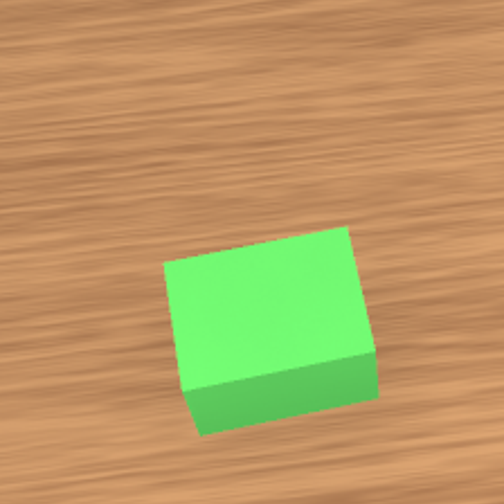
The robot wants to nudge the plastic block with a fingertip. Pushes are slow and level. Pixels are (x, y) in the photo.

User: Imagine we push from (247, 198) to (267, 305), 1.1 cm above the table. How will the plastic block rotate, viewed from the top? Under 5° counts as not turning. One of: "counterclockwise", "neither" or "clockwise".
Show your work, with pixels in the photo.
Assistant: In the photo, it goes mostly down.
The center of mass is at (273, 331). Projected to the push's height, it's at (274, 335).
The push's line passes through the center of mass.
Pushing down, through the center of mass, slides it with almost no turn.
Answer: neither
